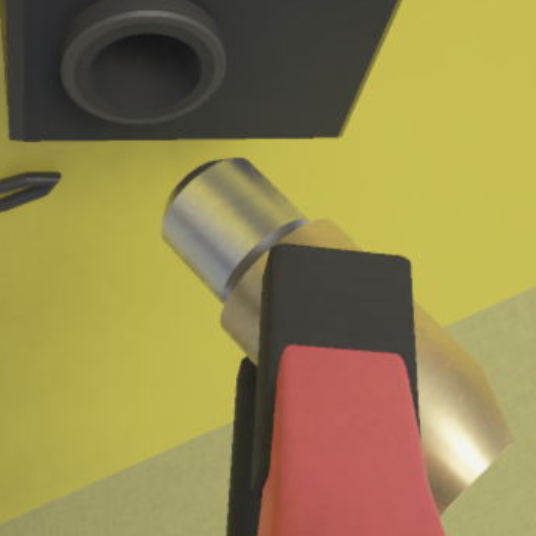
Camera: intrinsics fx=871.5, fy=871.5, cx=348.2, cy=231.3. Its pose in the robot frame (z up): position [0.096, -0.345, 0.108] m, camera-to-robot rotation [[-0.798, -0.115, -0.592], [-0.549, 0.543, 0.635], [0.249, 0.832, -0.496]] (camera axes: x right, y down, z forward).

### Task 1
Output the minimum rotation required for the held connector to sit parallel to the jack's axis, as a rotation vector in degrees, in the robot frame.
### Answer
[-13, 26, 0]
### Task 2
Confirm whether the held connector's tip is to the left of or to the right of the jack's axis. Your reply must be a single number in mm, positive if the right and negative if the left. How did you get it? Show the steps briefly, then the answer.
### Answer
Tip at [197, 191], jack at [146, 73]
Gap along the axis ≈ 18.1 mm
Pushed straight in, it lands at [173, 71]
Its miss has a component of 27.4 px to the right
Scale that way ≈ 8.37 px/mm
Offset = 27.4 / 8.37 = 3.3 mm
So: 3.3
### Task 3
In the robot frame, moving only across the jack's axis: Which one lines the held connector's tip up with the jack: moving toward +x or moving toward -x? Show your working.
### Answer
Move to the right ≈ -3.3 mm, along [-0.85, -0.52, 0.00]
Move further from the camera ≈ -0.3 mm, along [-0.52, 0.85, 0.00]
x: -3.3 × -0.85 + -0.3 × -0.52 = 3.0 mm
So: +x
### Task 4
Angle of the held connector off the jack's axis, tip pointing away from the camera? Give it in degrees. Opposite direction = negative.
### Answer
-3
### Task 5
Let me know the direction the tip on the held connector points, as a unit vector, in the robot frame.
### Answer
[0.44, 0.21, -0.87]
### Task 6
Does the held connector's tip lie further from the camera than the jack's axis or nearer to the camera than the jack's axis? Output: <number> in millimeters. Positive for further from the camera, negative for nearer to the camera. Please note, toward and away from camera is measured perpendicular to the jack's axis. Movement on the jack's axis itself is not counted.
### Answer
0.3
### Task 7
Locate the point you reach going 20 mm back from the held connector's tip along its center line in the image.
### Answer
[317, 315]
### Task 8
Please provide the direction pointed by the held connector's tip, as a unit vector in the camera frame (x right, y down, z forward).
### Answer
[-0.68, -0.66, 0.31]
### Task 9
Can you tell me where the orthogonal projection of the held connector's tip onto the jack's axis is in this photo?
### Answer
[167, 194]
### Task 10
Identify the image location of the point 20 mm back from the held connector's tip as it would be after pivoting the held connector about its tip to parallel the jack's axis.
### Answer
[230, 352]
